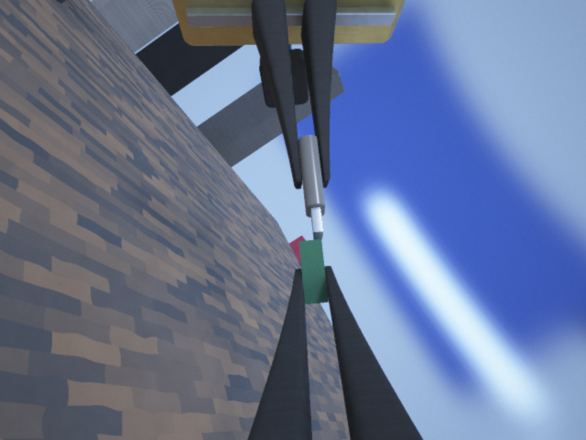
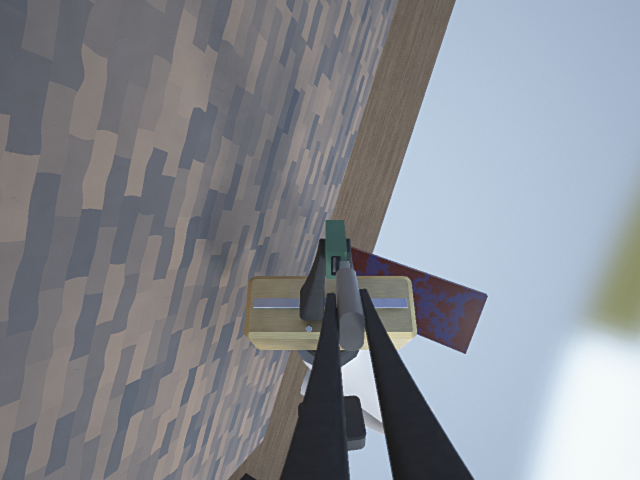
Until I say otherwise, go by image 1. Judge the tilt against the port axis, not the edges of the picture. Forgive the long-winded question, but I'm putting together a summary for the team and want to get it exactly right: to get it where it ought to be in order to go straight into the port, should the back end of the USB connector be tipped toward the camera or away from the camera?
Toward

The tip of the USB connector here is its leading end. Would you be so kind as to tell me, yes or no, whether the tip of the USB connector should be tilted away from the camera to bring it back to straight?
Yes

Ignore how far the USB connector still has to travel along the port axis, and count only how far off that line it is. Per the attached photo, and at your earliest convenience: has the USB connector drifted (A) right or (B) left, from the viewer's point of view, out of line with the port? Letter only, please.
A

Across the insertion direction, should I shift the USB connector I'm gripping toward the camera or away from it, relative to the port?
I should shift it away from the camera.

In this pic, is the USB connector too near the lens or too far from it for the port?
Too near
